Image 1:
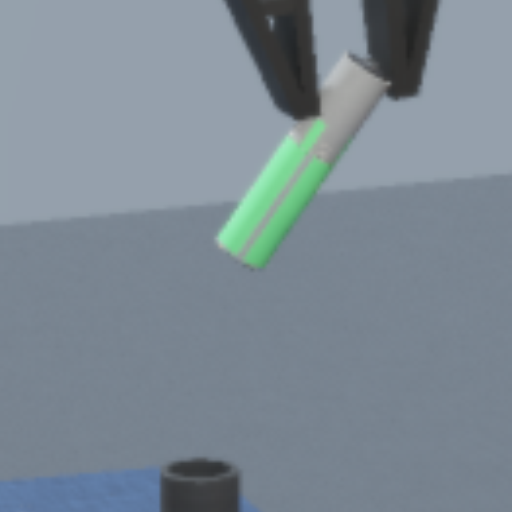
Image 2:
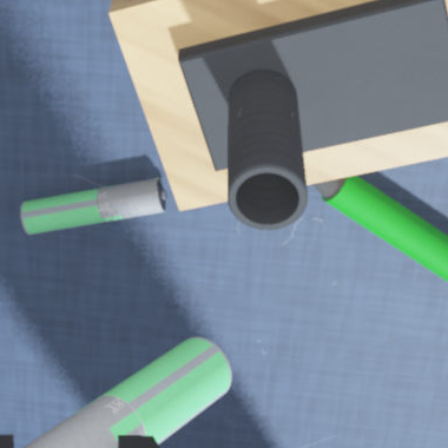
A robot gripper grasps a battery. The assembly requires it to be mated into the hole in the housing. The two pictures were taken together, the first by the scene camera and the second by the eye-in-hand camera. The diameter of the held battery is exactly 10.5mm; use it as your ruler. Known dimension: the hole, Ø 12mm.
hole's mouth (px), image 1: [200, 468]
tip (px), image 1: [238, 255]
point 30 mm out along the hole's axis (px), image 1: [198, 316]
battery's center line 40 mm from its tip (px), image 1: [357, 84]
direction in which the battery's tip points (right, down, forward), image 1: [-0.52, 0.81, 0.28]
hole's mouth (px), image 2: [267, 199]
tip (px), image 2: [205, 366]
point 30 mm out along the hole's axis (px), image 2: [272, 300]
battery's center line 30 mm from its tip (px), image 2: [96, 443]
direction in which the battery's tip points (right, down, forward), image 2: [0.64, -0.18, 0.75]
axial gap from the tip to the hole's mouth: 39.3 mm
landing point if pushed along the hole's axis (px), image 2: [209, 226]
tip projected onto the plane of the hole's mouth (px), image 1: [239, 453]
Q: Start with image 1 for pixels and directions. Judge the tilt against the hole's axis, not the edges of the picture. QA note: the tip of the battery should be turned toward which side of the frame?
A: Right
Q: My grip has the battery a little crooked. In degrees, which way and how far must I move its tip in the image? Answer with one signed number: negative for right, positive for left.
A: -34°
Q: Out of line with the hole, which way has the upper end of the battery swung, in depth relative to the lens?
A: Toward the lens
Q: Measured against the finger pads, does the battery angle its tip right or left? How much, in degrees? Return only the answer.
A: left, 38°
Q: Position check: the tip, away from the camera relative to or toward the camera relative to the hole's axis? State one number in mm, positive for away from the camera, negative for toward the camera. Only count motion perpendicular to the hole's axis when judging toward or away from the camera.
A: 10.5
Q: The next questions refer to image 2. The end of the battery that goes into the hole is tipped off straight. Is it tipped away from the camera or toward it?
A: away
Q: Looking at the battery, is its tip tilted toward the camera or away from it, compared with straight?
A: away
